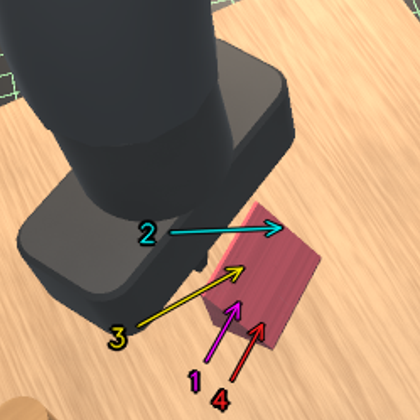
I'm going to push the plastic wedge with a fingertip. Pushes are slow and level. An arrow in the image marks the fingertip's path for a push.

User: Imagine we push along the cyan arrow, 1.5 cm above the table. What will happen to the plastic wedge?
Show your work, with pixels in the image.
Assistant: The push goes from (170, 232) to (280, 227).
In the image, it goes mostly right.
The center of mass is at (256, 277).
The push's line passes above the center of mass.
Pushing right, above the center of mass, turns it clockwise.
Answer: It slides, and turns clockwise by about 20° (seen from above).
